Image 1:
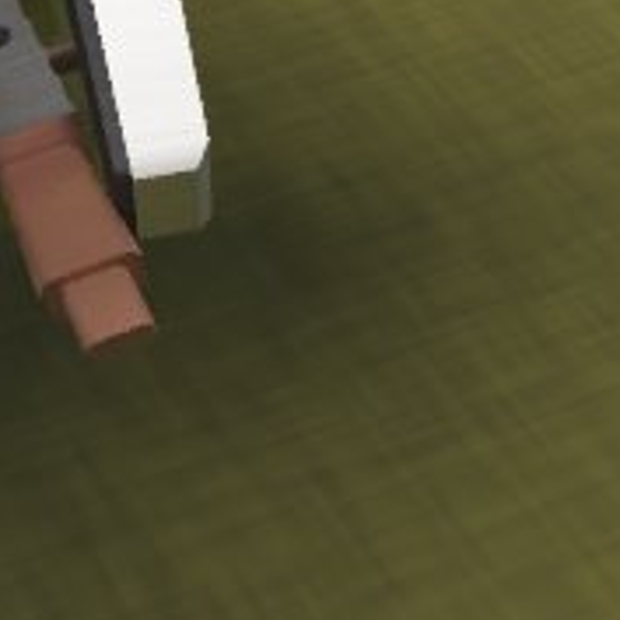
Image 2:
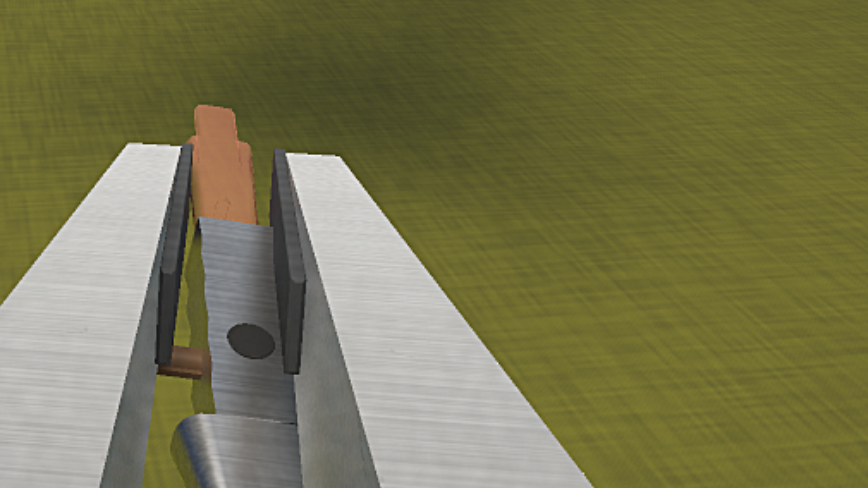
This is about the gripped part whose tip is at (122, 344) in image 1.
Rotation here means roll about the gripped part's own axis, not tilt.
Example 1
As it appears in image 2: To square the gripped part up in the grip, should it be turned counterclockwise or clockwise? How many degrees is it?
9° counterclockwise
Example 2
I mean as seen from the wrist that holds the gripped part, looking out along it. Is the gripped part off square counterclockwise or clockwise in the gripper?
clockwise
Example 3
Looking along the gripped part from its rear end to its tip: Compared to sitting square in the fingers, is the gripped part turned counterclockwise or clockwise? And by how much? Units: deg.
9° clockwise
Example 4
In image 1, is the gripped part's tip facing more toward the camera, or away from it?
toward
